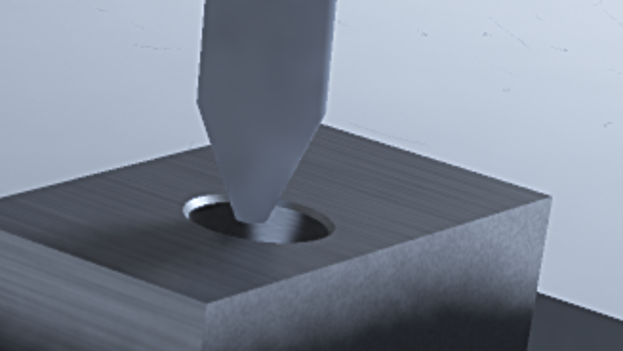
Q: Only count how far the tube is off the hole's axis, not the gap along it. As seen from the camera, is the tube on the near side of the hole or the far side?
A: near
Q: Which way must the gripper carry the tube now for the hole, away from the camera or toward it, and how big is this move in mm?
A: Away from the camera, 1.4 mm.
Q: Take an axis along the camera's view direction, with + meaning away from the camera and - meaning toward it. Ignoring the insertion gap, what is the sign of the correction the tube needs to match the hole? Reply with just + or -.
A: +
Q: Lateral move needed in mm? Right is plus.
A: 1.0 mm
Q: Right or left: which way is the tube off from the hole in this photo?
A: It's off to the left.
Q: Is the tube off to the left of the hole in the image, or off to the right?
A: It's off to the left.
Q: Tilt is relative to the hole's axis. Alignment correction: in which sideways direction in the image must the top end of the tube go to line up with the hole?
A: Right
